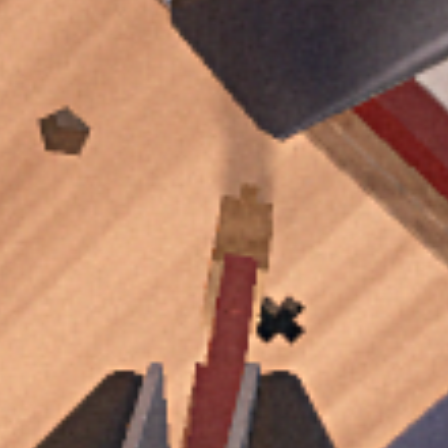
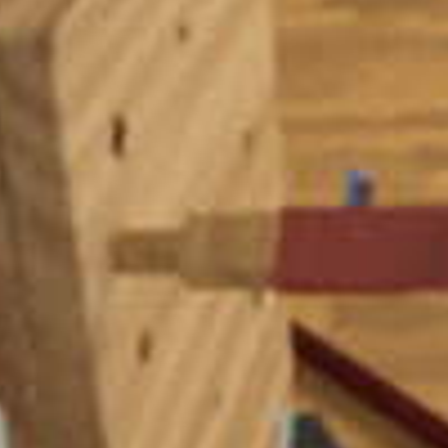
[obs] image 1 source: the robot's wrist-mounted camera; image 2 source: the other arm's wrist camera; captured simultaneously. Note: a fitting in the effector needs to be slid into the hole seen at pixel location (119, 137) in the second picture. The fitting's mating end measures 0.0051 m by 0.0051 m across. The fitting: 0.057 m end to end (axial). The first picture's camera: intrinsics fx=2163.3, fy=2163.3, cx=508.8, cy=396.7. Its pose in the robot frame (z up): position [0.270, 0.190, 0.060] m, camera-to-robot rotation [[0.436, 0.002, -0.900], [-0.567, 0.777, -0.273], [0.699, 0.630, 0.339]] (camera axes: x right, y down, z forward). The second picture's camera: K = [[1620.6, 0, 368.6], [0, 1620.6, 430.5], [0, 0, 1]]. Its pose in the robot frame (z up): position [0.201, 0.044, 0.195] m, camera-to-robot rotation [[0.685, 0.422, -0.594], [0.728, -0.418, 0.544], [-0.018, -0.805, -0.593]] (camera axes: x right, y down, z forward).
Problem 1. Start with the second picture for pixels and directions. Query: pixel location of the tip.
(114, 252)
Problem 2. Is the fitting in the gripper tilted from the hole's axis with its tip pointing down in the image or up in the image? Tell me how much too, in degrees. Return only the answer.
4 degrees down
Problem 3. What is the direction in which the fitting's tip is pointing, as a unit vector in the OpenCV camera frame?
[-0.99, -0.01, 0.17]
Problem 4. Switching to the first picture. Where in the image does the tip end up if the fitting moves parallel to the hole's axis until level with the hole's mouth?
(246, 205)
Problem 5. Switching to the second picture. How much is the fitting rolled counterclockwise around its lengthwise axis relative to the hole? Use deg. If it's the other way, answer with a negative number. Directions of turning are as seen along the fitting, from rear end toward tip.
32
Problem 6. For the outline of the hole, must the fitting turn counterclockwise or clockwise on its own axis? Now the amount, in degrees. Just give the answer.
32 degrees clockwise
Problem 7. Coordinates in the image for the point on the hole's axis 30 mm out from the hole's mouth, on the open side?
(382, 152)
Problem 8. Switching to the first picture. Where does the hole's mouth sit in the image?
(278, 319)
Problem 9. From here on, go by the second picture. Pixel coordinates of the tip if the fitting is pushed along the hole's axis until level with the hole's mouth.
(112, 252)
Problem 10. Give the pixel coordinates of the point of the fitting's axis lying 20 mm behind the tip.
(287, 250)
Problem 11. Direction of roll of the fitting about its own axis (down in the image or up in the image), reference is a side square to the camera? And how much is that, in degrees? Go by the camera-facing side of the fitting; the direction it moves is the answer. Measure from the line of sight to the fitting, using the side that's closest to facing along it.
Unclear from this view: probably between 68 degrees up and 22 degrees up. A closer look or another angle would help.
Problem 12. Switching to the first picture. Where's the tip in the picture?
(246, 206)
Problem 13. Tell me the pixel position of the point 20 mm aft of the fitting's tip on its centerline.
(232, 306)
